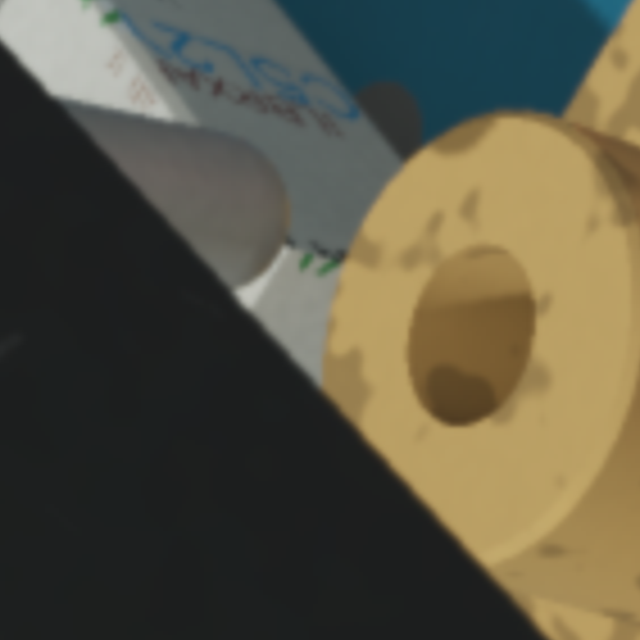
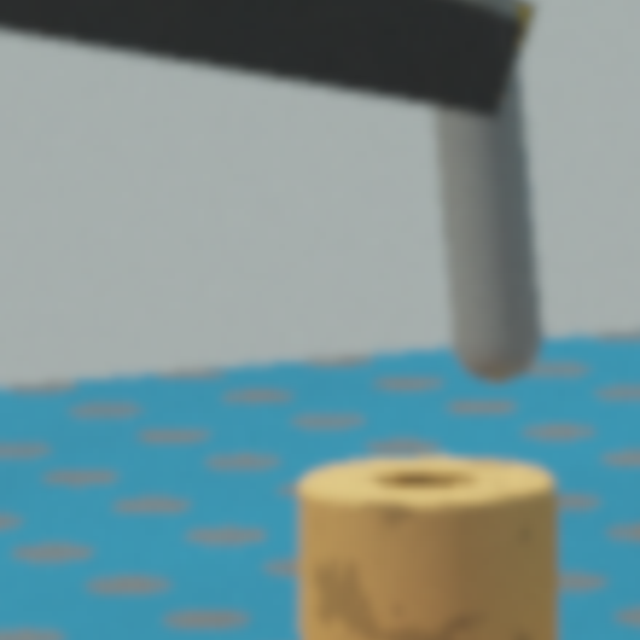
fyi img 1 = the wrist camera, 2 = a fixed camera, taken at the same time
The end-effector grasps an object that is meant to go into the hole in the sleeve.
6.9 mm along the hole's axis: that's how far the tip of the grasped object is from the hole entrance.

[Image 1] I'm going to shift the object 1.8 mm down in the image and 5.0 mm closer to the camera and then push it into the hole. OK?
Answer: Not yet. Tilt the object's rear end 5° up in the image and 3° farther from the camera, pivoting on its tip. Then make that move, and guide it straight in.
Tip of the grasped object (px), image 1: (269, 225)
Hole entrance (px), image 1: (470, 334)
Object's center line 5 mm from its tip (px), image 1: (169, 204)
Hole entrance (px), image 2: (427, 479)
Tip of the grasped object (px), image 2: (501, 382)
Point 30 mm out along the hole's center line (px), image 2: (420, 56)
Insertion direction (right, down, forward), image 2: [0.02, 0.99, 0.11]
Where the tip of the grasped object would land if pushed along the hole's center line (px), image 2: (502, 478)
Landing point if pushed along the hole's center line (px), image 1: (402, 266)
